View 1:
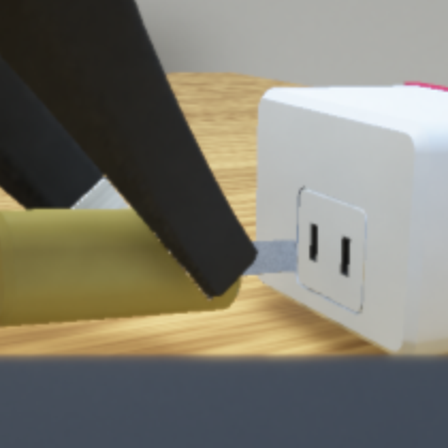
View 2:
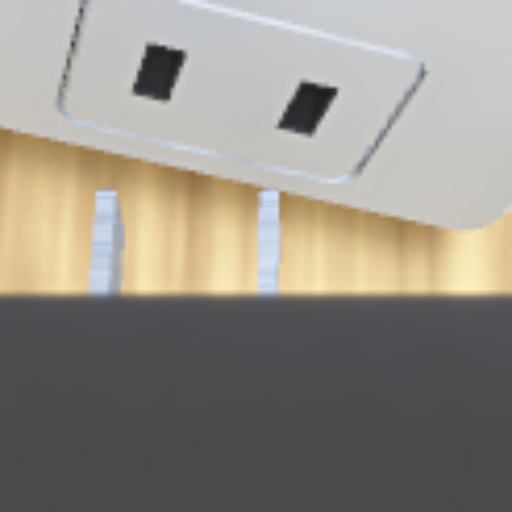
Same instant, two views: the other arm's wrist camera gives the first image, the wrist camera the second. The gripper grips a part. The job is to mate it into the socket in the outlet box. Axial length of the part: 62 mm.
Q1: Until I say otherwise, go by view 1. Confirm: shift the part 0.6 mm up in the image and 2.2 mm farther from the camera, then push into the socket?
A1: Not yet. That move goes the wrong way. Swing the part's tail end 3° down in the image and 5° farther from the camera, pivoting on its leading end. Turn it 17° clockwise, as seen from its tail end. Move the part 0.6 mm up in the image and 2.2 mm closer to the camera. Then guide it straight in.
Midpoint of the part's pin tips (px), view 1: x=278, y=257
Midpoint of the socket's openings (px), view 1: x=329, y=249
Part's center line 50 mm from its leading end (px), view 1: x=42, y=268
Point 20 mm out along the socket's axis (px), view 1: x=242, y=258
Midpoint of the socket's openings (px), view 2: x=233, y=91
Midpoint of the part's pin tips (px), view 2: x=190, y=208
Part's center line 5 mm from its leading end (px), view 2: x=188, y=262
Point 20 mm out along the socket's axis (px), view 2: x=203, y=310
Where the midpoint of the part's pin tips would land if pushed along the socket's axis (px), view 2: x=207, y=93
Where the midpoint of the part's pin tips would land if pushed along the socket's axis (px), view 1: x=324, y=252
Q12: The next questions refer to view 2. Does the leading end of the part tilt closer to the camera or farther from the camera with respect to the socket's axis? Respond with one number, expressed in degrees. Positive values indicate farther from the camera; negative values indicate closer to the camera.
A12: +4
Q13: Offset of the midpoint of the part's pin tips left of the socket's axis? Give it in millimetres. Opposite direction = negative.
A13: +2.1
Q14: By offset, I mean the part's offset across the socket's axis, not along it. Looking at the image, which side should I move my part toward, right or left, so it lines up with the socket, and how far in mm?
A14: Right, 2.1 mm
